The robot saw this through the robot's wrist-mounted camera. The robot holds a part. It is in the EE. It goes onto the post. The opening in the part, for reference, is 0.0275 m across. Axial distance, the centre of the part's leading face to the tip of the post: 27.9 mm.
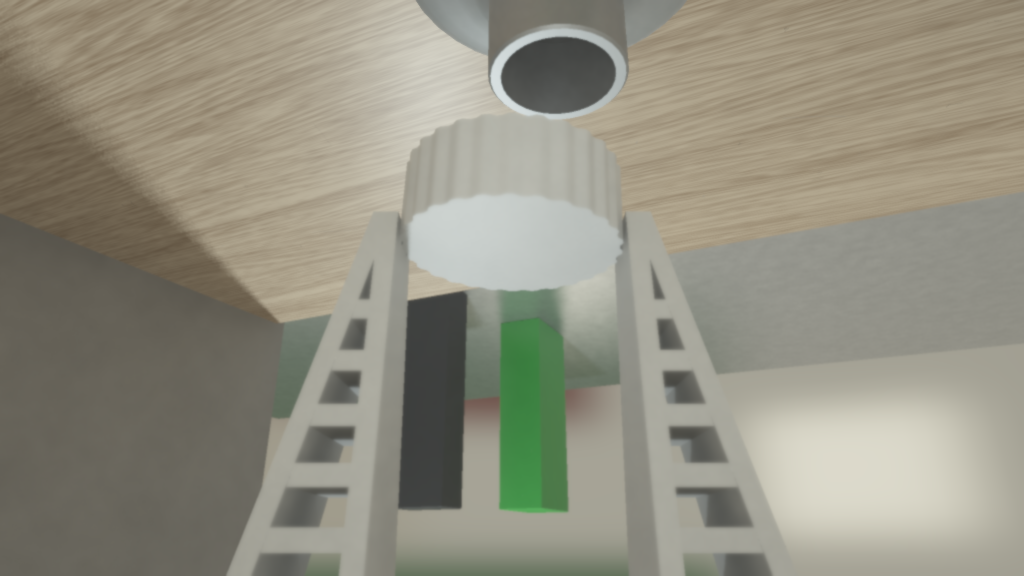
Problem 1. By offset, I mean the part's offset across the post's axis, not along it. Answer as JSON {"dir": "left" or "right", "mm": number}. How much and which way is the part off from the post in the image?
{"dir": "left", "mm": 7.8}

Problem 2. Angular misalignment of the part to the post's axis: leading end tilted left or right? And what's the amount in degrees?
2° right

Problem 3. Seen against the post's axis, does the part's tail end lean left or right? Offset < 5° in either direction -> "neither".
neither

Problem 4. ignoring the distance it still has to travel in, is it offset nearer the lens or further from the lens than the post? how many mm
nearer the lens, 11.2 mm

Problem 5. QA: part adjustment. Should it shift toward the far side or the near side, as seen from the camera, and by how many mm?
Far side, 11.2 mm

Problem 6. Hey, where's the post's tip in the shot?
(558, 78)

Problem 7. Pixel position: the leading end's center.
(513, 178)

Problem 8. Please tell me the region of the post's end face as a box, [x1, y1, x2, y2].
[490, 28, 625, 119]

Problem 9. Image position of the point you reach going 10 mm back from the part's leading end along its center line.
(511, 237)

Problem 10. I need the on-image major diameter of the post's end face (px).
136

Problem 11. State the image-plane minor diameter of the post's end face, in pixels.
90

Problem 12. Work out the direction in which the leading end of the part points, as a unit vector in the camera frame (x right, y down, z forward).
[0.03, -0.93, 0.37]

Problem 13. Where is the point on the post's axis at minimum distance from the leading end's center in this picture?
(562, 212)

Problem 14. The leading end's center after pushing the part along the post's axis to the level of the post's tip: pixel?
(513, 35)

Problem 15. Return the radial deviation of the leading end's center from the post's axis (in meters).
0.0136

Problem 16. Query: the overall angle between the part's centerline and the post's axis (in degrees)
2
